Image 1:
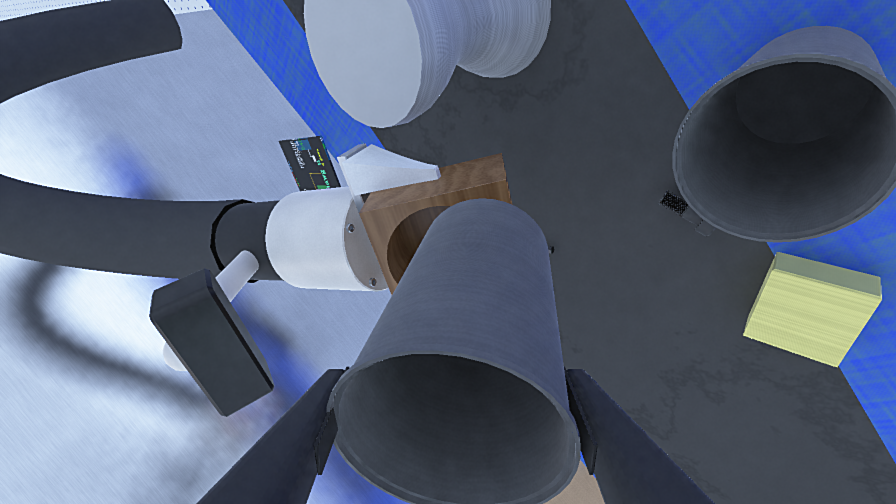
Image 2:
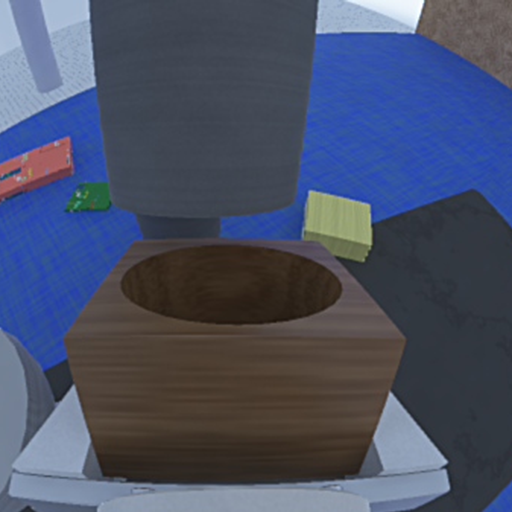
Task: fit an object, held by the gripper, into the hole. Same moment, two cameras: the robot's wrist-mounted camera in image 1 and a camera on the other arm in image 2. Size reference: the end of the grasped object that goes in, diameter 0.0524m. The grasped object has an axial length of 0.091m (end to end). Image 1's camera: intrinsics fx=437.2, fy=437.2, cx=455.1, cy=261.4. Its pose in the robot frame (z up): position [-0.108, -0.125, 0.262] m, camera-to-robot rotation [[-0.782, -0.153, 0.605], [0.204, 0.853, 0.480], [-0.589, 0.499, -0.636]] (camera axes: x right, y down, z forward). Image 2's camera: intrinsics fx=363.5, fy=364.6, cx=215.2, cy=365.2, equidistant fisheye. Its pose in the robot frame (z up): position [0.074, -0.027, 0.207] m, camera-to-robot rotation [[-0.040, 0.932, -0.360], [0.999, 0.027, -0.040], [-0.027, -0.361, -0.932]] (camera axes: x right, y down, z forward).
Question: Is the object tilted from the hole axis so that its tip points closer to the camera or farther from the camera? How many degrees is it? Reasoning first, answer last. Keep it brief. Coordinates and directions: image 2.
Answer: If it were straight, the object would be seen about 83° from end-on
It's seen about 76° from end-on
Its tail end leans 83 - 76 = 7° closer to the camera, so its tip points farther from the camera
=> Farther, 7 degrees
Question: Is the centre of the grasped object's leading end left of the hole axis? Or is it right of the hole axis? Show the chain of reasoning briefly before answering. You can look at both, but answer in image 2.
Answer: Tip at [203, 190], hole at [231, 273]
Gap along the axis ≈ 18.3 mm
Pushed straight in, it lands at [203, 250]
Its miss has a component of 27.7 px left
Scale that way ≈ 3.65 px/mm
Offset = 27.7 / 3.65 = 7.6 mm
=> Left
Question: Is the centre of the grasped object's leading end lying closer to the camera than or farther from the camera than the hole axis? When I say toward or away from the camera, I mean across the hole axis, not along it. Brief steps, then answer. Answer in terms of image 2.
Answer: Image 2: tip at [203, 190], hole at [231, 273]
Image 1: tip at [485, 256], hole at [444, 259]
Let g be the gap along the axis, d the offset away from image 2's camera, and s the offset to the right in image 2
s ≈ -7.6 mm
In image 2 it looks 24.2 mm out along the axis: 0.94 g + 0.34 d + 0.02 s = 24.2
In image 1 it looks 16.7 mm across the axis (right is positive): 0.93 d + 0.37 s = 16.7
Solving: g = 18.3 mm, d = 21.0 mm
=> Farther
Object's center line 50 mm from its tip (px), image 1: [469, 335]
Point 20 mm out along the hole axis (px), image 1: [441, 282]
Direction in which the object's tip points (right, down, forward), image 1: [0.16, -0.53, 0.84]
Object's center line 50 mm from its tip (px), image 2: [203, 18]
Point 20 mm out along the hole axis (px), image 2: [233, 193]
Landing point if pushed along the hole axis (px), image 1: [484, 236]
